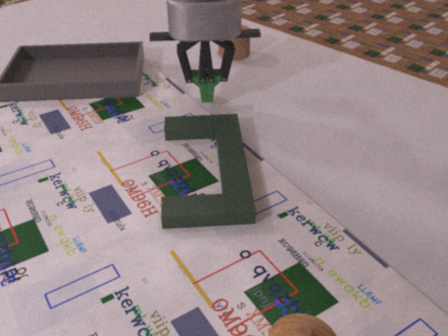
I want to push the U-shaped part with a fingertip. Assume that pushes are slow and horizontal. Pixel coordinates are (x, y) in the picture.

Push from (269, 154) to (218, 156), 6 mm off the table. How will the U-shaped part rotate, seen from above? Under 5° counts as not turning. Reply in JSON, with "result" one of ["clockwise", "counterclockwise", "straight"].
{"result": "counterclockwise"}
